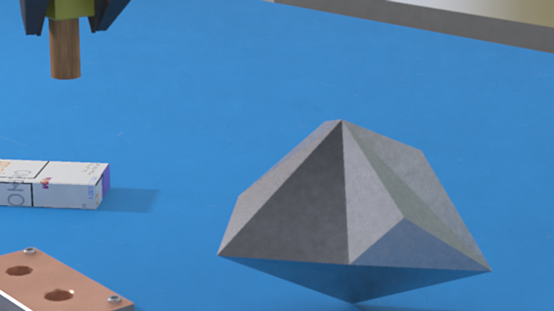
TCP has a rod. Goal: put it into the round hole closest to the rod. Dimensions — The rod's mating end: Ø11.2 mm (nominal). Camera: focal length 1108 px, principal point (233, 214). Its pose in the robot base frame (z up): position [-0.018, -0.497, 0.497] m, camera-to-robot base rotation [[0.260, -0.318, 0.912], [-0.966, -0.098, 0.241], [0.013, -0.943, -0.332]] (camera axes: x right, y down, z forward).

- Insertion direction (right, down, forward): [-0.01, 0.94, 0.33]
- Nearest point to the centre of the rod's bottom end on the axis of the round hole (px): (49, 78)
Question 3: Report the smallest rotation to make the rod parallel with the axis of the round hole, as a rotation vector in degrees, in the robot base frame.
[-1, 2, 0]
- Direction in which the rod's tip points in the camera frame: [-0.02, 0.93, 0.36]
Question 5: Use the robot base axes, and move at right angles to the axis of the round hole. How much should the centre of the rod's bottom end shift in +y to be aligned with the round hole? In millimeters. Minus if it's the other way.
4.3
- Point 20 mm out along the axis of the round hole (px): (56, 247)
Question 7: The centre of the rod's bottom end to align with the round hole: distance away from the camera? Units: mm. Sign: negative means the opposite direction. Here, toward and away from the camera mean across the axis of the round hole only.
-2.8
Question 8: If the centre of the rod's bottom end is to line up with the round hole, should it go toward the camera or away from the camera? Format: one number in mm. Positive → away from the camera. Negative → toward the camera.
-2.8
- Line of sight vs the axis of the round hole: 67°
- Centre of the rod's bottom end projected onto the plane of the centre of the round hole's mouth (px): (74, 291)
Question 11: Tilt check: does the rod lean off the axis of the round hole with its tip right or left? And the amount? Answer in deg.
0°
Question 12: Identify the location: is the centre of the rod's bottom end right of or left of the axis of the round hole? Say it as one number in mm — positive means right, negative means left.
6.0
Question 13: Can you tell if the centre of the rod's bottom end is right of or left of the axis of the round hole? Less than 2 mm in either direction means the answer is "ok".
Right
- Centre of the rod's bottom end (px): (65, 76)
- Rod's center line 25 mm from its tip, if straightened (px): (63, 8)
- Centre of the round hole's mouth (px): (58, 294)
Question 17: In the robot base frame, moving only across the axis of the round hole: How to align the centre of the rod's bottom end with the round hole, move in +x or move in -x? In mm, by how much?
-x, 5.0 mm
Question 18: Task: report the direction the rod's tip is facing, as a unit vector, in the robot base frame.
[0.03, 0.01, -1.00]
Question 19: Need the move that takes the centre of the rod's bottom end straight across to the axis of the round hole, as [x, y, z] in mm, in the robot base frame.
[-5.0, 4.3, 0.0]
